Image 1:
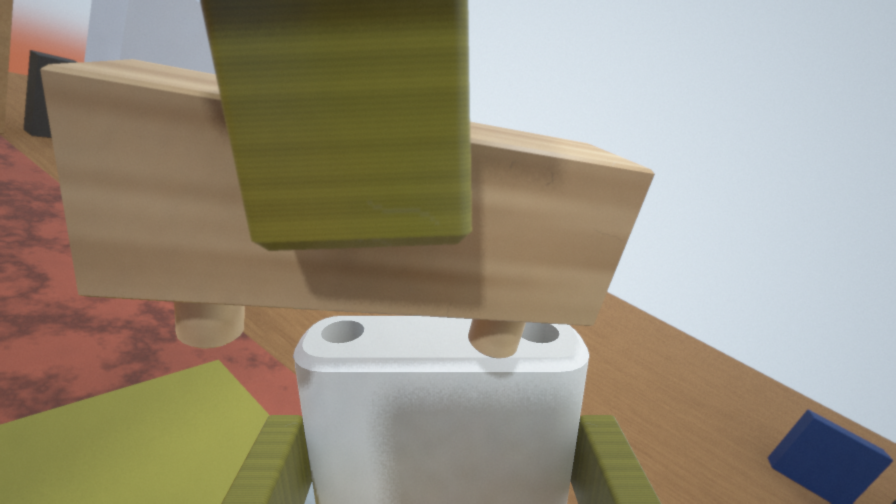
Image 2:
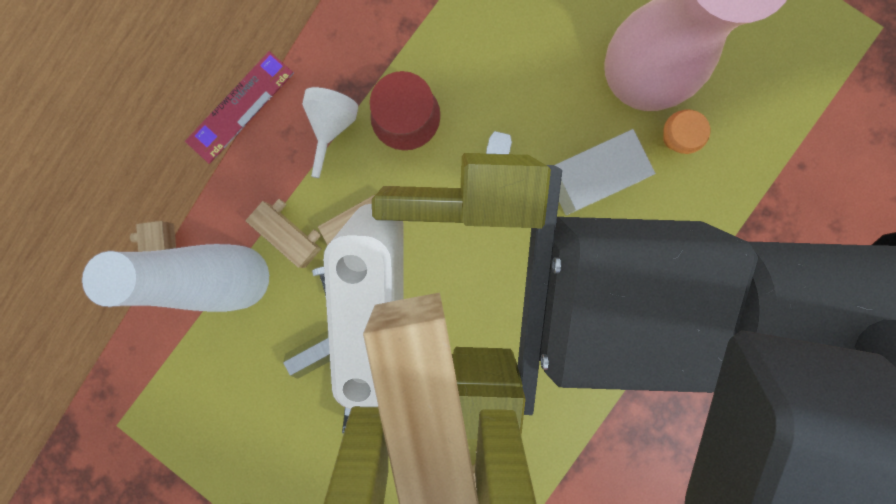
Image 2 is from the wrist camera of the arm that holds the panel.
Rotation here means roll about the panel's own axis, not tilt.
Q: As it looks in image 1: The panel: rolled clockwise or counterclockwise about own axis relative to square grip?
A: counterclockwise
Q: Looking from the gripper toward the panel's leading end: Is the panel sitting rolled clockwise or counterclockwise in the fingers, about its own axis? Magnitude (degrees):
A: counterclockwise, 11.7°
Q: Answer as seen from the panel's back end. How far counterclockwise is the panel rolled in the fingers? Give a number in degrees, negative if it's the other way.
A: 11.7
